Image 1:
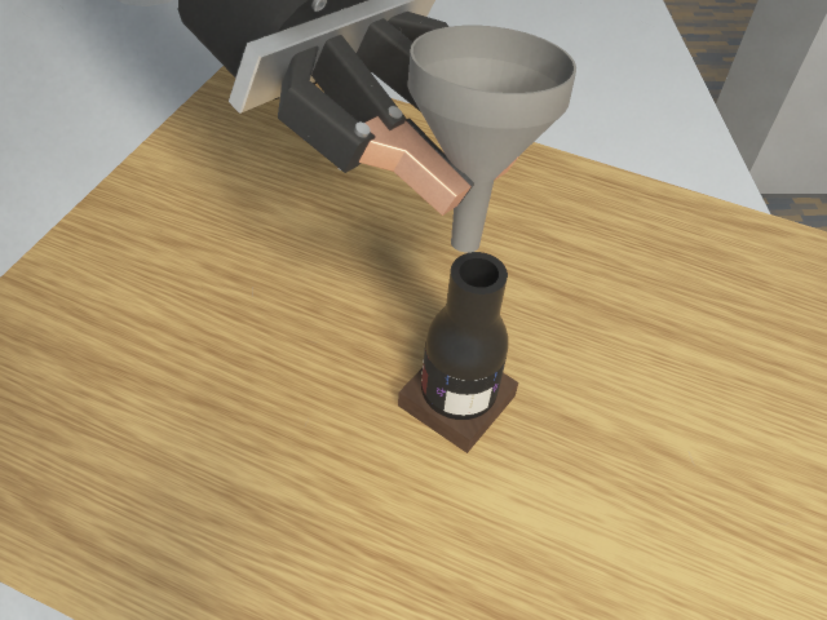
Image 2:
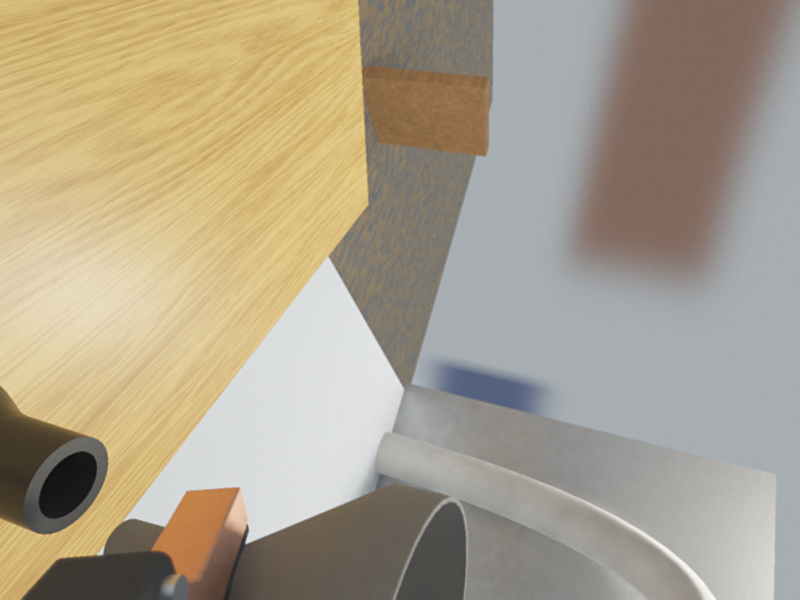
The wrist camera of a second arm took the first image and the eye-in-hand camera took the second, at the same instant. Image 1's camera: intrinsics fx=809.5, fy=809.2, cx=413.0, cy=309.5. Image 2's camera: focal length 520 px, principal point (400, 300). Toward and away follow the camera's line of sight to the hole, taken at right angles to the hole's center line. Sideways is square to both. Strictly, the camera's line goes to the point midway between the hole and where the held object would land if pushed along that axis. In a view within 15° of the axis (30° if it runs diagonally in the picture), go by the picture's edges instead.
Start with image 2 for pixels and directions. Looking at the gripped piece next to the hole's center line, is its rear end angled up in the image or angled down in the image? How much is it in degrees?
0.6 degrees up
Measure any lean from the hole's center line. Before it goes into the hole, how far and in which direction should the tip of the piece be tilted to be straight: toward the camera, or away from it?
10.3° toward the camera
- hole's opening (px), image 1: (479, 272)
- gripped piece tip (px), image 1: (465, 243)
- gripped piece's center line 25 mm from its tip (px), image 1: (474, 179)
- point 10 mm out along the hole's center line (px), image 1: (482, 253)
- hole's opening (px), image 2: (69, 484)
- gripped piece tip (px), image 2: (124, 543)
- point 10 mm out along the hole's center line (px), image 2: (107, 498)
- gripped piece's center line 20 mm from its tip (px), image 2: (200, 571)
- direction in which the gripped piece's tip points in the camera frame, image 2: [-0.92, -0.09, 0.39]
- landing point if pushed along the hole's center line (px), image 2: (60, 518)
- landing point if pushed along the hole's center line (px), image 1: (460, 277)
